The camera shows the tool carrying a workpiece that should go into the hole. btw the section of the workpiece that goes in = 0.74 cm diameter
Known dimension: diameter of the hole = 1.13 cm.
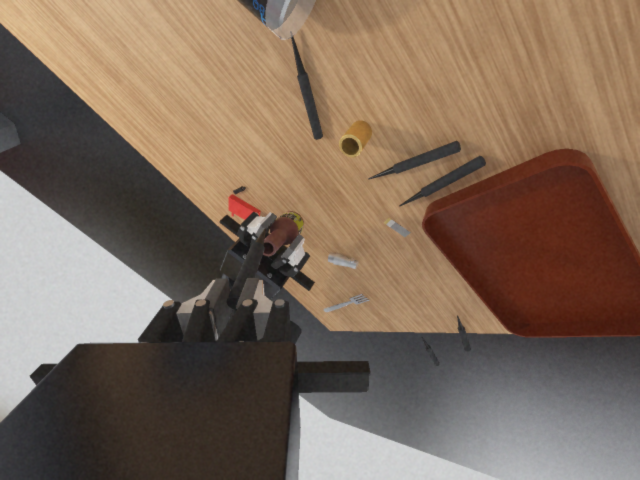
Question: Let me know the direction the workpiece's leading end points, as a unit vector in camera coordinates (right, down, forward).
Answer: [-0.01, -0.46, 0.89]
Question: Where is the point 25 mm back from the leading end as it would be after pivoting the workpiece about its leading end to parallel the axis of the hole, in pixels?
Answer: (253, 238)
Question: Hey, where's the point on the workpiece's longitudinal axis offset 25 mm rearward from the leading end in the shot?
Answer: (259, 242)
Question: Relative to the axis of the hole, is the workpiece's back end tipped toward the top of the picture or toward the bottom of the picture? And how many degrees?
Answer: 8° down
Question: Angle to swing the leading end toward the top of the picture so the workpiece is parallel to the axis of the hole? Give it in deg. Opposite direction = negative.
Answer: -8
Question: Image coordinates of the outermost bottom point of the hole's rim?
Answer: (267, 254)
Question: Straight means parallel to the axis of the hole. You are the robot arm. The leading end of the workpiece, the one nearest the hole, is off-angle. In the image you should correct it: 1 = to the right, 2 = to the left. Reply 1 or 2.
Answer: 1
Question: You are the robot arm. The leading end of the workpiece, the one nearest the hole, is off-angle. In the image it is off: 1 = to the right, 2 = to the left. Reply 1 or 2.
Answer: 2
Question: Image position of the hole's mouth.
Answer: (267, 248)
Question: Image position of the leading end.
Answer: (265, 228)
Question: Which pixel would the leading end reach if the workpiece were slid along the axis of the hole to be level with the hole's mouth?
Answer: (267, 227)
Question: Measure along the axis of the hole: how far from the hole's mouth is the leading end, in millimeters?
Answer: 4.4 mm
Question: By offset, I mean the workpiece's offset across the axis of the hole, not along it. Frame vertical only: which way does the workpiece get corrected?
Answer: Toward the bottom
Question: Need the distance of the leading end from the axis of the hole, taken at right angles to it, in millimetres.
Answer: 19.2
